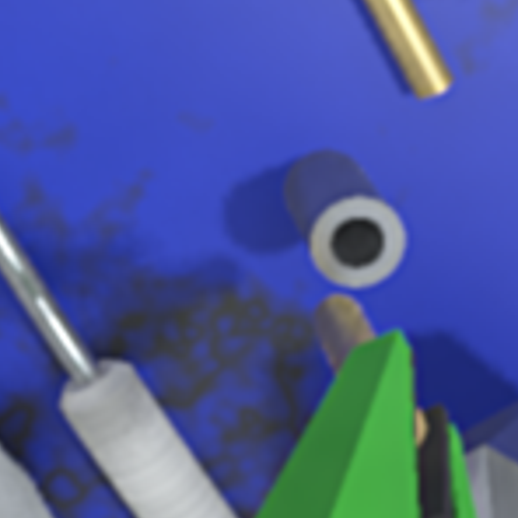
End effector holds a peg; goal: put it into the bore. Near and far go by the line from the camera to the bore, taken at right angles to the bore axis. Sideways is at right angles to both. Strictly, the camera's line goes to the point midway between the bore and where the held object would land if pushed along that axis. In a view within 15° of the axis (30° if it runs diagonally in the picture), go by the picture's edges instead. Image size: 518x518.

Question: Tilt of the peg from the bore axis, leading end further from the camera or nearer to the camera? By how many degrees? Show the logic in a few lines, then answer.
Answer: If it were straight, the peg would be seen about 23° from end-on
It's seen about 19° from end-on
Its rear end leans 23 - 19 = 4° nearer to the camera, so its leading end points further from the camera
Answer: further, 4 deg
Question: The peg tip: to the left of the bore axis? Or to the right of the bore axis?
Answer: left
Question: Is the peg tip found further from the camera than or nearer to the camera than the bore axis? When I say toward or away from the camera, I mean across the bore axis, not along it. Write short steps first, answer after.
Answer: Leading end at (337, 317), bore at (357, 242)
Gap along the axis ≈ 6.9 mm
Pushed straight in, it lands at (328, 299)
Its miss has a component of 37.3 px further from the camera
Scale that way ≈ 7.08 px/mm
Offset = 37.3 / 7.08 = 5.3 mm
Answer: further
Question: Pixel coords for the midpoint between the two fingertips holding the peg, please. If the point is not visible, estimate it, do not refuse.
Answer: (406, 386)
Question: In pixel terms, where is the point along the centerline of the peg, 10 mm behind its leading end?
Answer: (349, 341)
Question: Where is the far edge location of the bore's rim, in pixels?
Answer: (370, 265)
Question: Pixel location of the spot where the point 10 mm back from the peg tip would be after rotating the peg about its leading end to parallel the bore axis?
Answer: (351, 346)
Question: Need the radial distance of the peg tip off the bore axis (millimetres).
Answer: 8.7 mm
